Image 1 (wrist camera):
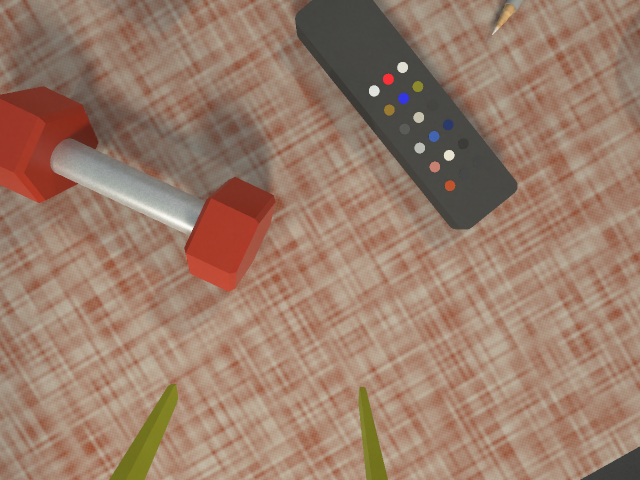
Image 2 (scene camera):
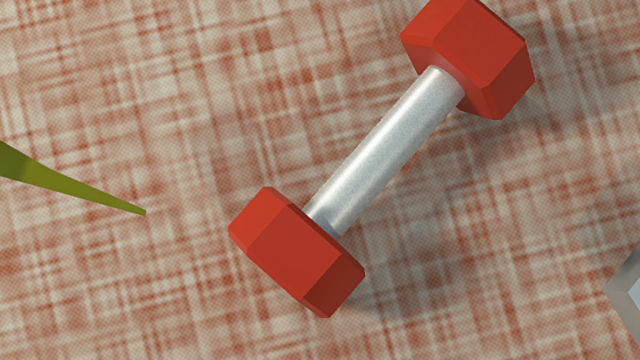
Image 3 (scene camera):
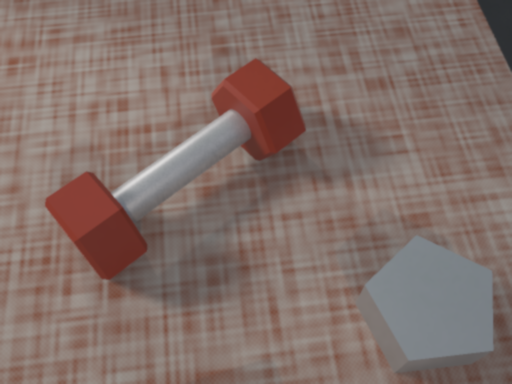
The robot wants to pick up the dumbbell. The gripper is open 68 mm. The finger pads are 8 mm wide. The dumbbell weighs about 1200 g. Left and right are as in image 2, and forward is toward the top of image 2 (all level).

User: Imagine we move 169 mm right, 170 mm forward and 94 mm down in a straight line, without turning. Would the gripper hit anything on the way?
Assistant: Yes
